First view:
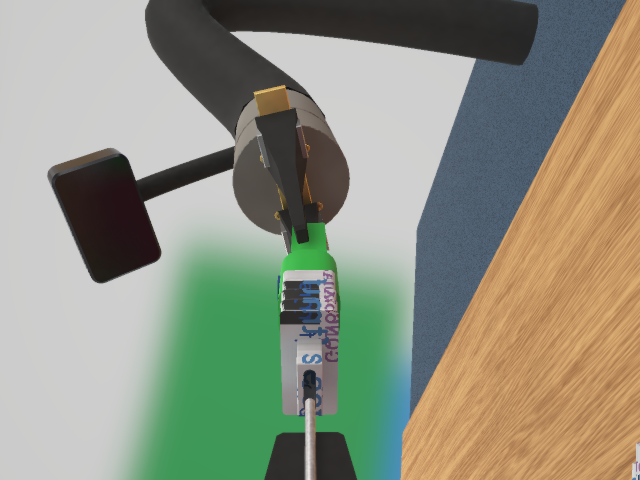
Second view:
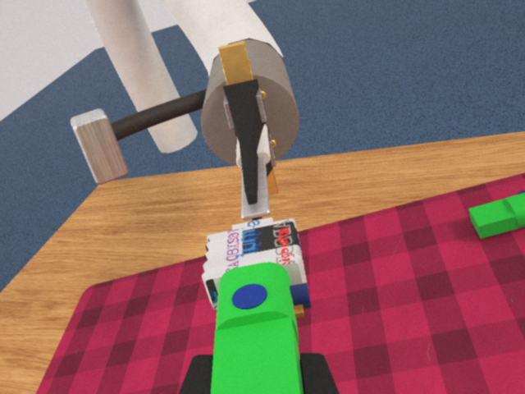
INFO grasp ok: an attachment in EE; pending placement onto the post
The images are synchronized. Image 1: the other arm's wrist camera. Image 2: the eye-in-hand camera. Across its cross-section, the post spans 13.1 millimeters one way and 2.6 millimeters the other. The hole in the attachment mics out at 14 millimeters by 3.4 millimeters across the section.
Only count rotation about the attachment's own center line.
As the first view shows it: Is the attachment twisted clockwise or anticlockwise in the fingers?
Clockwise

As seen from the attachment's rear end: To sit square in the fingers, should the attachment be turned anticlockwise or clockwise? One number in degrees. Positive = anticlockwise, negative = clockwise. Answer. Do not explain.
-12

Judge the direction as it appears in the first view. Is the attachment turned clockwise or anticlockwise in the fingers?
Clockwise

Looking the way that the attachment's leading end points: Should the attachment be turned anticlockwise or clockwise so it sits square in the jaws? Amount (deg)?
Clockwise, 12°
